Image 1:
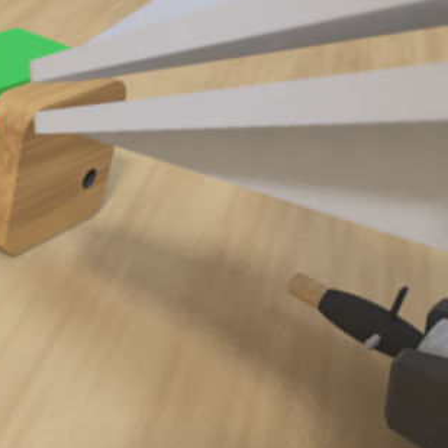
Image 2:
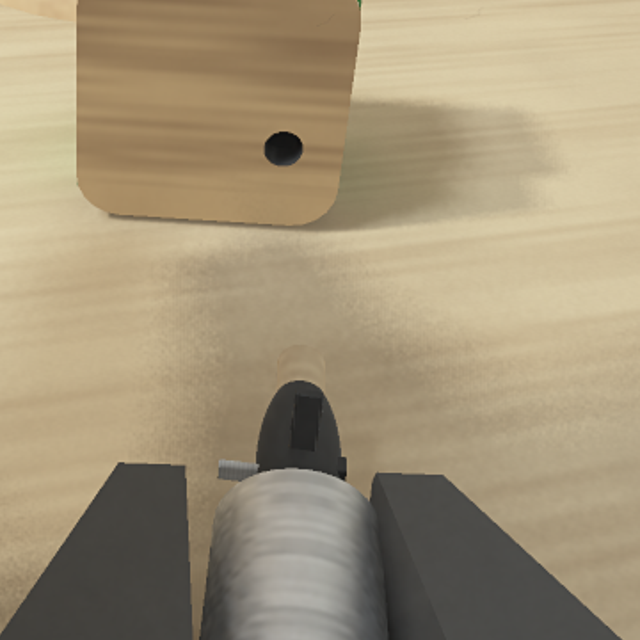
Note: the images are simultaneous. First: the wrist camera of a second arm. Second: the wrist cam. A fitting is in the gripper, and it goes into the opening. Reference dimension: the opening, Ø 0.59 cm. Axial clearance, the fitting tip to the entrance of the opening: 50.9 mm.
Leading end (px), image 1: [293, 282]
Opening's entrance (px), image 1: [89, 178]
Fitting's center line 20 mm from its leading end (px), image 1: [398, 339]
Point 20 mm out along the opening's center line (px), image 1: [160, 214]
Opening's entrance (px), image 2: [283, 149]
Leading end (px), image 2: [301, 362]
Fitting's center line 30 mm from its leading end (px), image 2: [295, 580]
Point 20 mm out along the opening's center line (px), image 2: [289, 217]
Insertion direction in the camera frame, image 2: [0.05, -0.51, 0.86]
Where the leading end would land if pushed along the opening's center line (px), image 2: [283, 150]
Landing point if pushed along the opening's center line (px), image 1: [89, 179]
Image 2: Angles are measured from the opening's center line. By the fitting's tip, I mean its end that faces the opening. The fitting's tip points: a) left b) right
b
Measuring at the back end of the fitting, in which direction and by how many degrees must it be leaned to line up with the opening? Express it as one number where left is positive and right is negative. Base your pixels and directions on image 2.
-4.0°
